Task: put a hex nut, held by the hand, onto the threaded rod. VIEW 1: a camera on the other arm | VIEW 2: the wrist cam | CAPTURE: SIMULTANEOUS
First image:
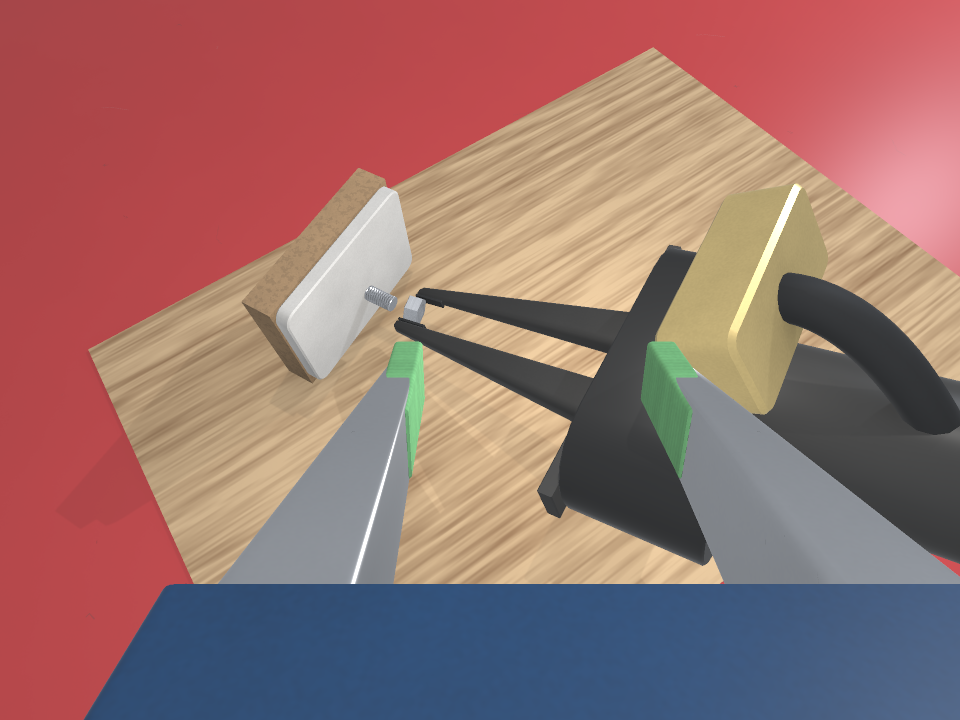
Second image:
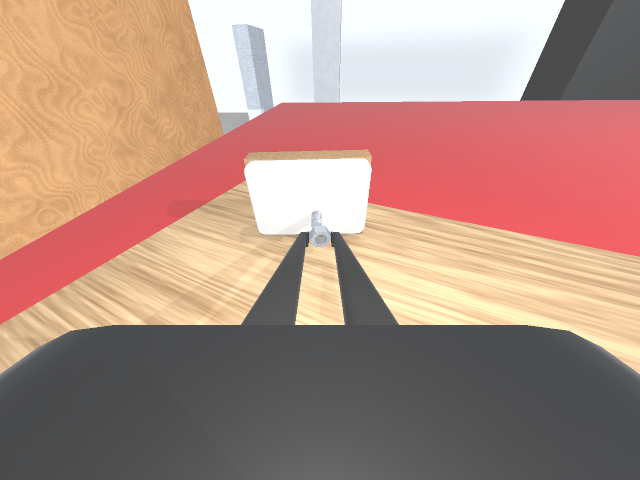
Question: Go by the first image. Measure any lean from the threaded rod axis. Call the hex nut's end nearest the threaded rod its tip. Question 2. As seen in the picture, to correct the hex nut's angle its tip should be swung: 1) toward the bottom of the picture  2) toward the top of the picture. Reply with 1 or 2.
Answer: 2

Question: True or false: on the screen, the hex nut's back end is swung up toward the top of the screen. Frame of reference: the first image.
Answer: True

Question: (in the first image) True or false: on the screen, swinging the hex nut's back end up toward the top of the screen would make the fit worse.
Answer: True

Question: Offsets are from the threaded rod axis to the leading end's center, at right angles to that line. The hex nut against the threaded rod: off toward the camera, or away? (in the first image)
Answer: away

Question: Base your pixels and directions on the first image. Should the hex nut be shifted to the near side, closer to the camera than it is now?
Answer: Yes

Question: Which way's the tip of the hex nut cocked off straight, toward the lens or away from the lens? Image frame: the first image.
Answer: Toward

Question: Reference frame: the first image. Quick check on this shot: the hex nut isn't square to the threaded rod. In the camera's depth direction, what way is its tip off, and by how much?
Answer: Toward the camera, 7.5°

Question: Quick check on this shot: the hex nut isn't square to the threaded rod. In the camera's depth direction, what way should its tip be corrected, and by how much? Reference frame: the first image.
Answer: Away from the camera, 7.5°

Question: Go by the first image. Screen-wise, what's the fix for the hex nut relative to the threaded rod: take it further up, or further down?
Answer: Take it further down on the screen.

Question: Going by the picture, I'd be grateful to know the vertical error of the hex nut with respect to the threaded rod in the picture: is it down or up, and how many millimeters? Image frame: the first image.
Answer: Up, 1.4 mm
